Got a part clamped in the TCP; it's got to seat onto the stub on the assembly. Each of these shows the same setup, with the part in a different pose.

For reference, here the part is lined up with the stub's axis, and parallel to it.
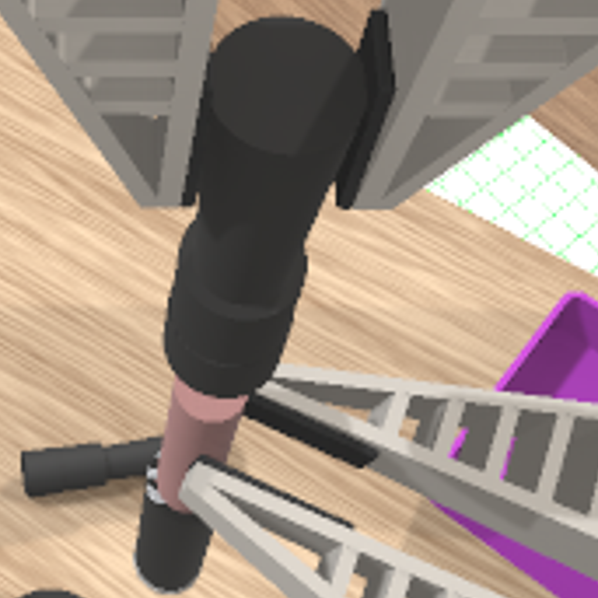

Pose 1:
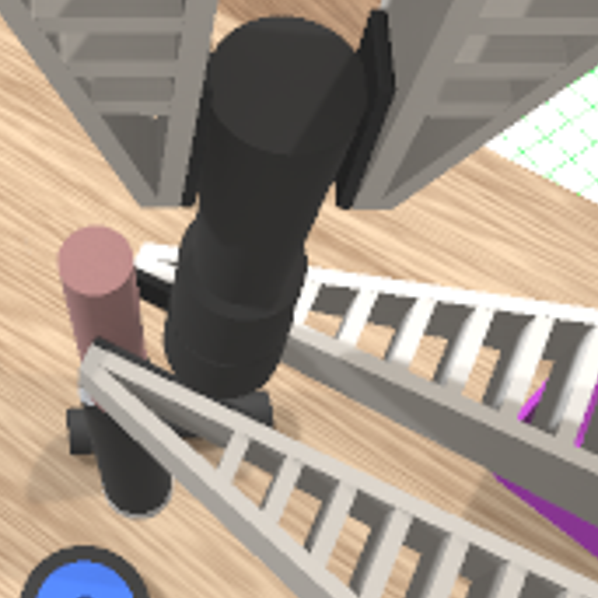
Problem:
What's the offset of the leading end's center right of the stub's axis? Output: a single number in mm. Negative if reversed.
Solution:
16.0
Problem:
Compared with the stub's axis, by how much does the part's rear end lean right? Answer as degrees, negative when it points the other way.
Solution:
5
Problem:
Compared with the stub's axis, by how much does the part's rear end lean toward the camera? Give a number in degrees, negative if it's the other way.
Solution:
1
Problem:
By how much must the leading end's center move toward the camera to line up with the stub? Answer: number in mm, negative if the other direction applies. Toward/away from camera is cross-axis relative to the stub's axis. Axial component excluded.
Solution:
-14.2

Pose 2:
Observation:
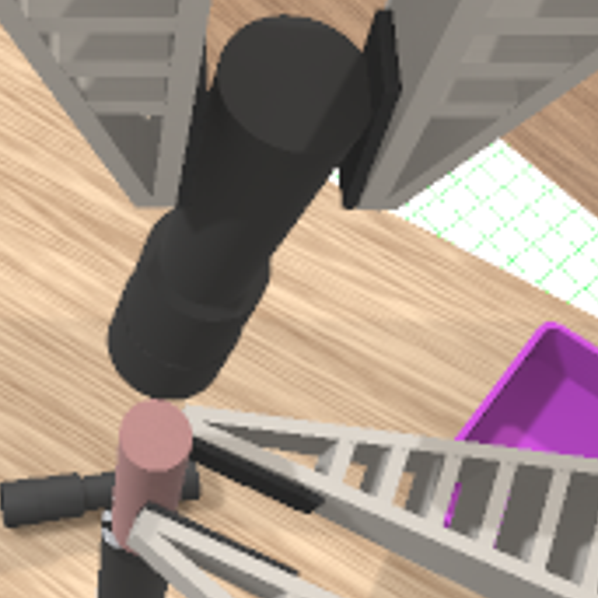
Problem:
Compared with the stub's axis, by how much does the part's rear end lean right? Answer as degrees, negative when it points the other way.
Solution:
7
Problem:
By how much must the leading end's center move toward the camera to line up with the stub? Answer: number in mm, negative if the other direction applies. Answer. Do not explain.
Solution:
4.5

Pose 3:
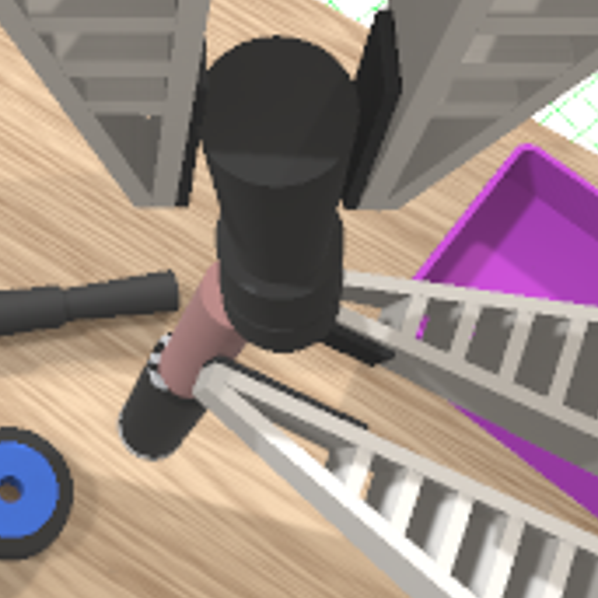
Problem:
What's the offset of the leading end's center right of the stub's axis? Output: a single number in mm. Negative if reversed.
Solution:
3.9
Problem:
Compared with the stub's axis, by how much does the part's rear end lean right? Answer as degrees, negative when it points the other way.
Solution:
-11
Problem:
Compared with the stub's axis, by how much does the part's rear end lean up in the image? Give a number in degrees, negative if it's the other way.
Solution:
0
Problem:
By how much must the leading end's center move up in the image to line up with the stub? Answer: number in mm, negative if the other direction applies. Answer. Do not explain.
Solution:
3.2

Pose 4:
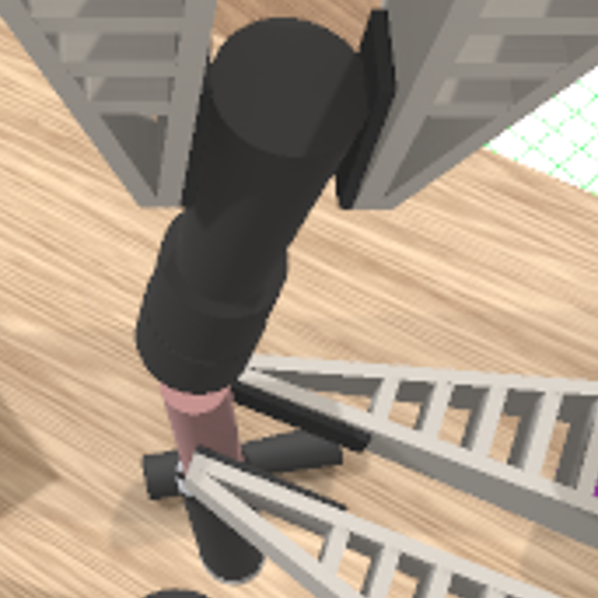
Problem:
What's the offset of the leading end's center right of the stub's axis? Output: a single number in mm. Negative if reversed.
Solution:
1.3
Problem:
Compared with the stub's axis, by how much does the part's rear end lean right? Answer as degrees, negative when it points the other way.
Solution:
11
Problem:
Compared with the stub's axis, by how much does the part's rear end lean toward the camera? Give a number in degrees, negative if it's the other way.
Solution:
3
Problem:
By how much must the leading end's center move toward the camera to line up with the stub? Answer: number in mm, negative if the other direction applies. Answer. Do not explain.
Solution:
-5.1

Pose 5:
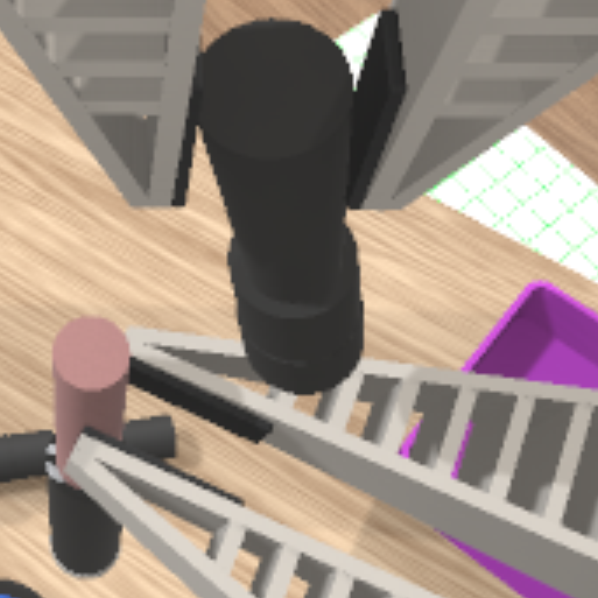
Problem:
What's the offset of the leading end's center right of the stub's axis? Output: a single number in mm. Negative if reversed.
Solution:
27.2
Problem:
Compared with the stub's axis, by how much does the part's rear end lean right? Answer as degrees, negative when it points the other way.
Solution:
-10
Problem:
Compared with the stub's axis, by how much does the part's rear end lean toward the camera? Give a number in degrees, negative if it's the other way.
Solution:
3

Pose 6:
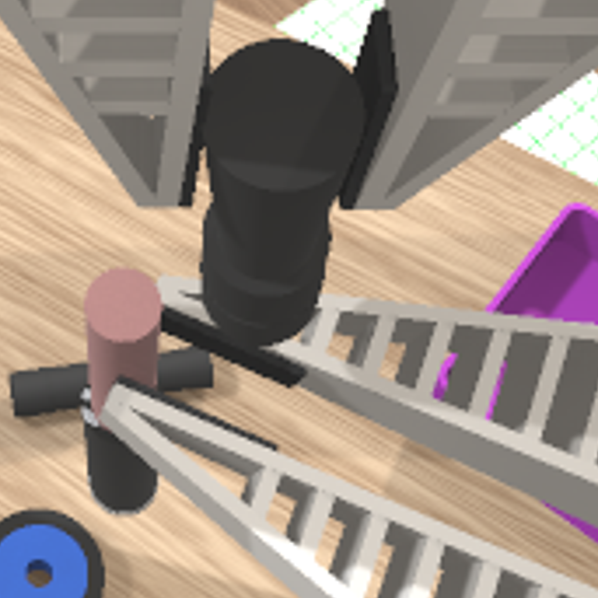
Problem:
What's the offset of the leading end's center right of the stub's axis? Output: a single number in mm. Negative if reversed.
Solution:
18.0
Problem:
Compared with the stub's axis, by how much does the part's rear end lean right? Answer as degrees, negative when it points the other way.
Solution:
-2
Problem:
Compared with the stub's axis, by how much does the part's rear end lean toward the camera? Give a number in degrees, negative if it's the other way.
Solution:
6
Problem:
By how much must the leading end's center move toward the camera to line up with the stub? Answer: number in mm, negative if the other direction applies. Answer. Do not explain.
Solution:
4.0

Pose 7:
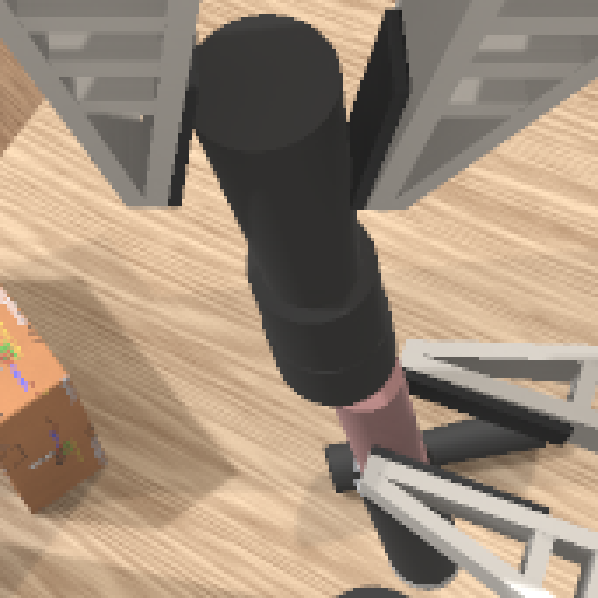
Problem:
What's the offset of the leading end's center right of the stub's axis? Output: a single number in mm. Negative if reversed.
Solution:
-2.3
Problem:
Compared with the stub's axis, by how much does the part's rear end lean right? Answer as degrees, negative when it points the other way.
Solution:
2
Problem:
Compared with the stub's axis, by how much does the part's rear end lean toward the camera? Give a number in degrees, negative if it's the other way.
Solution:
-2
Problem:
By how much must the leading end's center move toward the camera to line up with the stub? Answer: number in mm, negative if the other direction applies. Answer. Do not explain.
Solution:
0.5
